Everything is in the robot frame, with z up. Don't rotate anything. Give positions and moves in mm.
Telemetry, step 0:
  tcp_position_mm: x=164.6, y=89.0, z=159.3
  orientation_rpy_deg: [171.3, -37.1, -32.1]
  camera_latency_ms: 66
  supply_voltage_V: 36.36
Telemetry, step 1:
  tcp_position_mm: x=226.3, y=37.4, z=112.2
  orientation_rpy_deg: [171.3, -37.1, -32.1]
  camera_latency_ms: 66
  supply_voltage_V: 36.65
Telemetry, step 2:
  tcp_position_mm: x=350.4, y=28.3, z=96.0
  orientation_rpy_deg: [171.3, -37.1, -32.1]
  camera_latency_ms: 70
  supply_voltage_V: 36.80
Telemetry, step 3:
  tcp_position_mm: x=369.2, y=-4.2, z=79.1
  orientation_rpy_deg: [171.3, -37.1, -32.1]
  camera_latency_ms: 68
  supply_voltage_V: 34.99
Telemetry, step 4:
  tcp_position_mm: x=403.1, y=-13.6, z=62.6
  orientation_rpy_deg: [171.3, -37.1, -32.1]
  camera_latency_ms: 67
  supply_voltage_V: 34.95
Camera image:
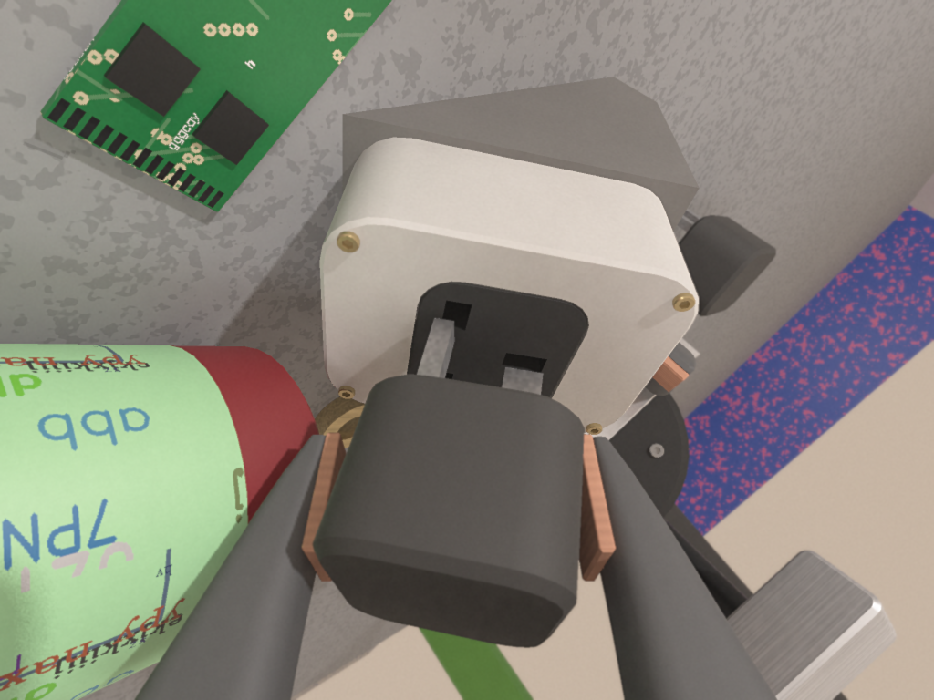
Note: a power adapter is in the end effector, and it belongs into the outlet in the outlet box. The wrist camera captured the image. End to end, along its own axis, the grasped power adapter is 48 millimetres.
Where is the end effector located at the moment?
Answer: x=403.1, y=-13.6, z=62.6
